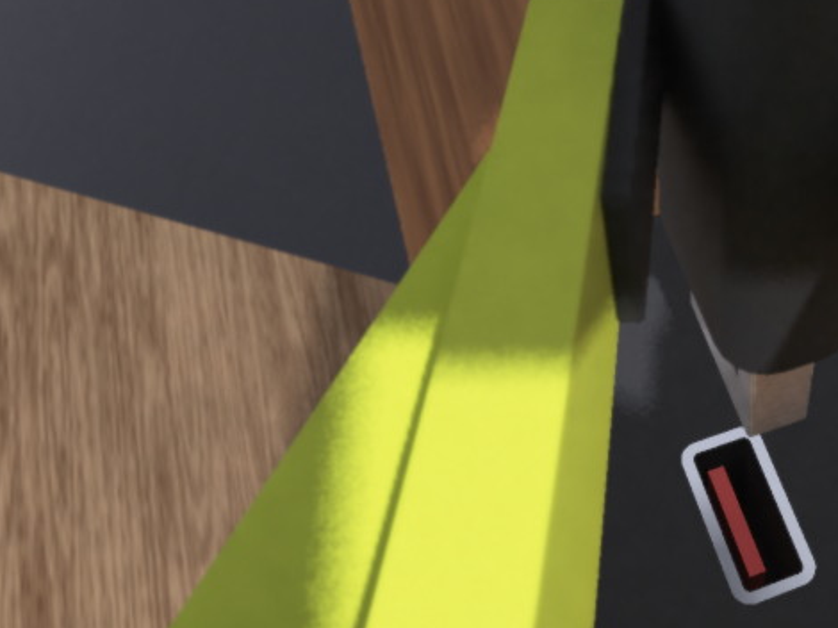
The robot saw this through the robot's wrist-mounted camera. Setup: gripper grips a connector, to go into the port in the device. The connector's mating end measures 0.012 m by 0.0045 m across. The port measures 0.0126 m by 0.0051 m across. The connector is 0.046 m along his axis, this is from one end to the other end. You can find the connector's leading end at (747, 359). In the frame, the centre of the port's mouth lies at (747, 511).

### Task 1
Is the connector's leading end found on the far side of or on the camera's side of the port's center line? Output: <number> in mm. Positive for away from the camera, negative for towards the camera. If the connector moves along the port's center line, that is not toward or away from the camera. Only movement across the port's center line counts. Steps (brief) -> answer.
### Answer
Tip at (747, 359), port at (747, 511)
Gap along the axis ≈ 18.2 mm
Pushed straight in, it lands at (738, 472)
Its miss has a component of 39.1 px away from the camera
Scale that way ≈ 11.5 px/mm
Offset = 39.1 / 11.5 = 3.4 mm
Answer: 3.4
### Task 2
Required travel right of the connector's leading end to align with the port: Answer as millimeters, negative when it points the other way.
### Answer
0.9
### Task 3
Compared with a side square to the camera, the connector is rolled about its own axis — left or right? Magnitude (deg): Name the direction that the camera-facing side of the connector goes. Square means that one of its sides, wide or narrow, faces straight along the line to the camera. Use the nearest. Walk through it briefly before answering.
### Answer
Across its tip, its midline runs from (717, 368) to (775, 349)
Square to the camera, that would run from (715, 356) to (778, 361)
So it's rolled about 25° right
Answer: 25° right
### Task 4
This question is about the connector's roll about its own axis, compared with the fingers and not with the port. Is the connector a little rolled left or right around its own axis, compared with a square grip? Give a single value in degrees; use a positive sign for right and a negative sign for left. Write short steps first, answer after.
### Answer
Across its tip, its midline runs from (717, 368) to (775, 349)
Square in the fingers, that would run from (715, 358) to (778, 359)
So it's rolled about 22° right
Answer: 22
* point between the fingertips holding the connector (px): (771, 27)
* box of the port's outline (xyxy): [691, 435, 805, 594]
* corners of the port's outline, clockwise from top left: (691, 455), (748, 435), (805, 571), (745, 594)
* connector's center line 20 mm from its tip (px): (759, 191)
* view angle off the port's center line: 24°
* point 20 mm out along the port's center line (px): (757, 388)
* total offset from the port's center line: 3.5 mm
